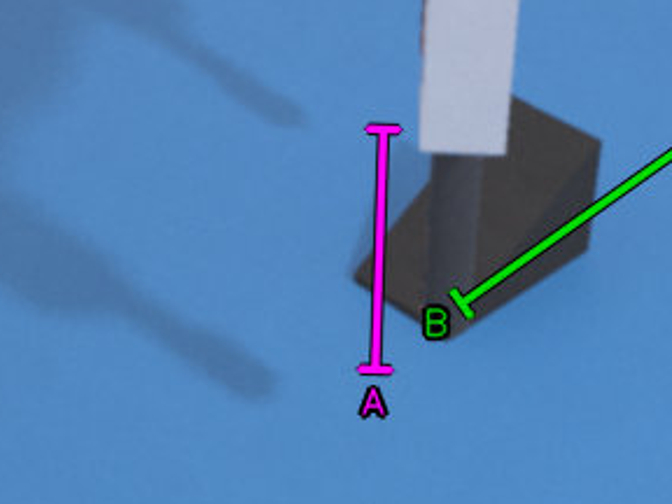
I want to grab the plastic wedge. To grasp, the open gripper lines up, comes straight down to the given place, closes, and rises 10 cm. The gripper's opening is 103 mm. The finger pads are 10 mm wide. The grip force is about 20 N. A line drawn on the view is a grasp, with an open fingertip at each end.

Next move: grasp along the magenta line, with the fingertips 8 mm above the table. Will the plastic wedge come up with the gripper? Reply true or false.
false
